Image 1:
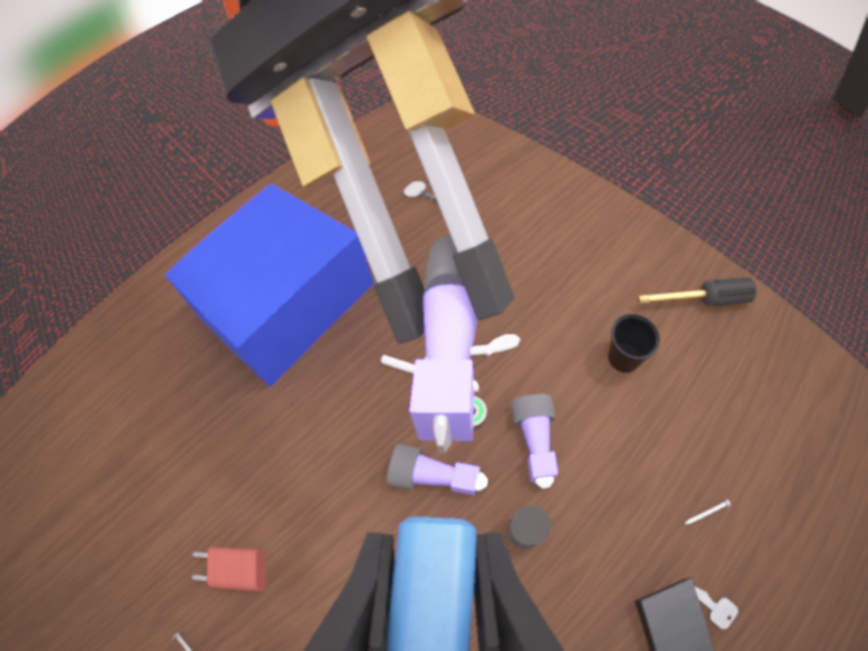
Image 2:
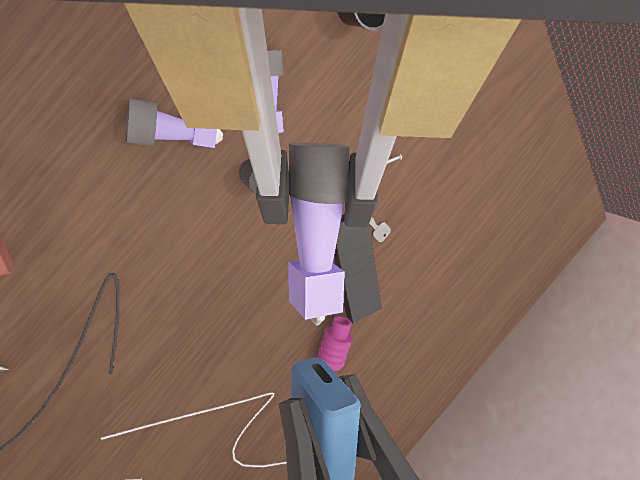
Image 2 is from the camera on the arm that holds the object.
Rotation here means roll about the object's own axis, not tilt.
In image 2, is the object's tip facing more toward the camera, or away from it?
away
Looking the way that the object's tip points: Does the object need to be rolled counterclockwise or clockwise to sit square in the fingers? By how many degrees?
clockwise, 24°
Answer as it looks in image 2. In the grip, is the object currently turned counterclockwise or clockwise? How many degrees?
counterclockwise, 24°
